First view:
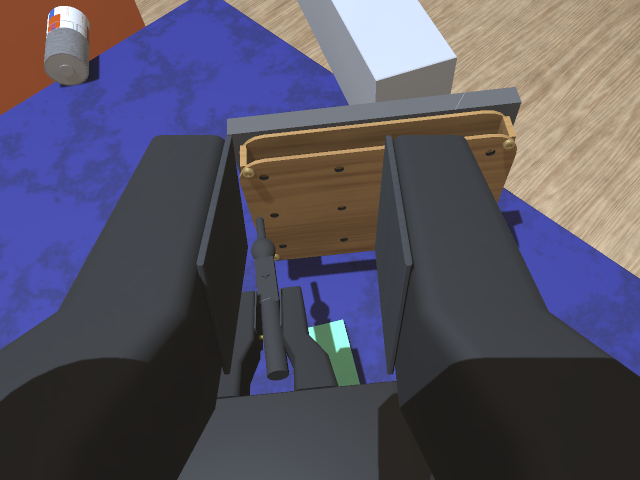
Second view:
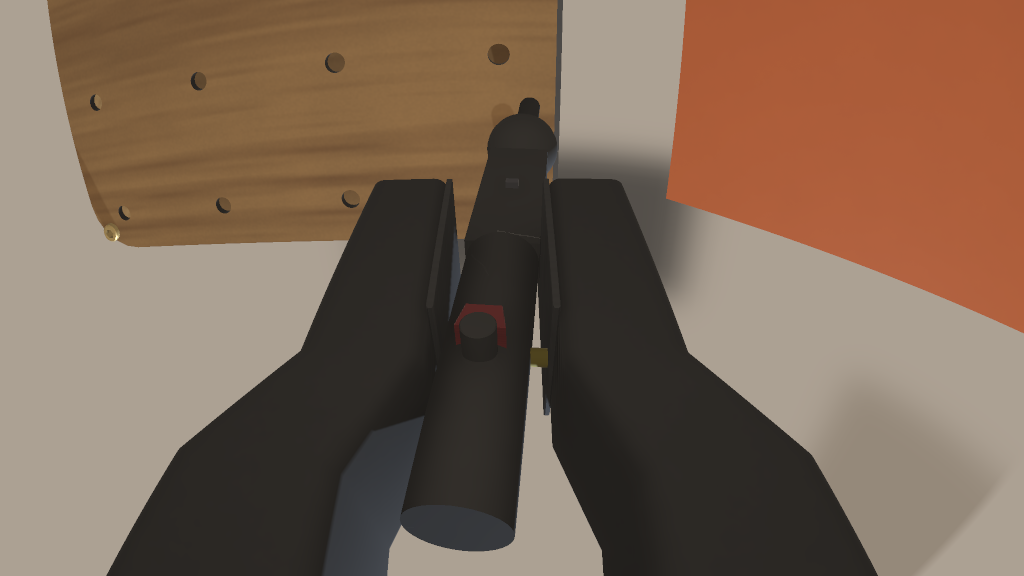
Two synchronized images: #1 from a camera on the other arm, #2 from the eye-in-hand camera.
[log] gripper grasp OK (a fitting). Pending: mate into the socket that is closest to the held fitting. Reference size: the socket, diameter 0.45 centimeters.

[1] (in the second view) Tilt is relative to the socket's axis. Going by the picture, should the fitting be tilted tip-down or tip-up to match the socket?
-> tip-down
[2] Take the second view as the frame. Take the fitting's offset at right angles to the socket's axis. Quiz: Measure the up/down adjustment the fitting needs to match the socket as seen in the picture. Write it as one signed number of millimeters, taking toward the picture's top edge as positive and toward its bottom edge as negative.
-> +9 mm
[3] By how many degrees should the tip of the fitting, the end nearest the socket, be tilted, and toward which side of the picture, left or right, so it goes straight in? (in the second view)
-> 5° to the left
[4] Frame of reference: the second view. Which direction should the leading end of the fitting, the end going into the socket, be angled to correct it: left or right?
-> left
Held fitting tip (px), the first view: [259, 219]
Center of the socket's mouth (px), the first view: [274, 215]
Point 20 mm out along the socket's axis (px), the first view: [275, 249]
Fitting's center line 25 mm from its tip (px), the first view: [264, 259]
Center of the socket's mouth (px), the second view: [498, 54]
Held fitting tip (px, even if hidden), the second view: [530, 105]
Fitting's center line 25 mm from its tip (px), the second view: [519, 161]
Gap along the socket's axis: 7 mm
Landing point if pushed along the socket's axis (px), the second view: [528, 97]
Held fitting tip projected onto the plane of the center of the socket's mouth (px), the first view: [259, 206]
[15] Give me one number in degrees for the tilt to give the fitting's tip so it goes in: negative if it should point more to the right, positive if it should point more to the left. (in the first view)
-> -4°
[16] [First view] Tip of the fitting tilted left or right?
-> Left
